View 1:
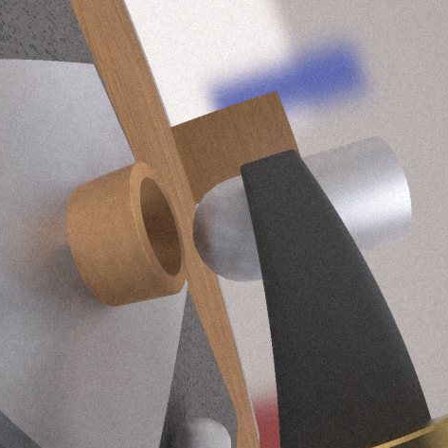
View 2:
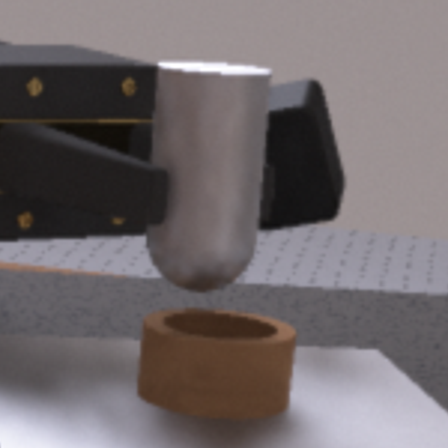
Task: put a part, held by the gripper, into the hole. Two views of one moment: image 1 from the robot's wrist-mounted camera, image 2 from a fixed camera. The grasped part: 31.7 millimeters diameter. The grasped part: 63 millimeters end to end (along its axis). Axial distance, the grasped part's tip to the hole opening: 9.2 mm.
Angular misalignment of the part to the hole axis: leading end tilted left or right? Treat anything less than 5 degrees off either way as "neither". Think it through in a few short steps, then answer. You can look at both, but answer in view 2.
Leading end at [197, 290]
50 mm back along its center line: [211, 113]
If it were straight, that would be at [214, 114]
The difference has a component of 3.0 px left
At about 3.58 px/mm, that's 3.0 / 3.58 = 0.8 mm
Its rear end leans asin(0.8 / 50) = 1° that way, so its leading end points right
=> neither

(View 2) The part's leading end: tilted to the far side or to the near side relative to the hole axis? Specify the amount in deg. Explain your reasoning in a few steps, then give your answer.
If it were straight, the part would be seen about 78° from end-on
It's seen about 80° from end-on
Its rear end leans 80 - 78 = 2° to the far side, so its leading end points to the near side
=> 2 degrees to the near side

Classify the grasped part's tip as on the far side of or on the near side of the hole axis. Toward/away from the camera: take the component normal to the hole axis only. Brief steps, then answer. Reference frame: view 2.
View 2: leading end at [197, 290], hole at [219, 325]
View 1: leading end at [196, 241], hole at [162, 226]
Let g be the gap along the axis, d the offset away from view 2's camera, and s the offset to the right in view 2
s ≈ -7.4 mm
In view 2 it looks 9.5 mm out along the axis: 0.98 g + 0.22 d = 9.5
In view 1 it looks 8.6 mm out along the axis: 0.96 g - 0.28 d - 0.05 s = 8.6
Solving: g = 9.2 mm, d = 2.2 mm
=> far side

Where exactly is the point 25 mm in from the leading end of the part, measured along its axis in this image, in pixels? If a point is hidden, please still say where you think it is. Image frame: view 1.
[274, 221]

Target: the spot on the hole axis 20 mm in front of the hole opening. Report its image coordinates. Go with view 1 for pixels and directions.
[222, 208]

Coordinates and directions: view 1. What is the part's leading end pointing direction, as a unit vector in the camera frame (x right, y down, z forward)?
[-0.90, 0.26, 0.36]

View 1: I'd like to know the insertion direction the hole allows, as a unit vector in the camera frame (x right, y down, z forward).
[-0.90, 0.28, 0.33]

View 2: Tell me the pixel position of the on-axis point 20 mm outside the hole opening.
[226, 256]

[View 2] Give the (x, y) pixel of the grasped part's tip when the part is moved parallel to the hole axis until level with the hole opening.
[194, 321]

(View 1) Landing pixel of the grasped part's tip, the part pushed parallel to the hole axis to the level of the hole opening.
[168, 249]

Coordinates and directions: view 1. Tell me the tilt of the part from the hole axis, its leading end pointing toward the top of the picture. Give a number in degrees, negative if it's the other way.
1

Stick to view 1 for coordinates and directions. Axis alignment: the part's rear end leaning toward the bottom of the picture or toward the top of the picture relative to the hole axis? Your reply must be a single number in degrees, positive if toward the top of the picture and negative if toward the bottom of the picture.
-1

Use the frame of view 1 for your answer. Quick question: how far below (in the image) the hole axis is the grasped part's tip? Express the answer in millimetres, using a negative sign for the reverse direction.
7.7

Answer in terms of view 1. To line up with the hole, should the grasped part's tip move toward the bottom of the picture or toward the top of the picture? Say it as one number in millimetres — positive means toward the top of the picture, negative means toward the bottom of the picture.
7.7
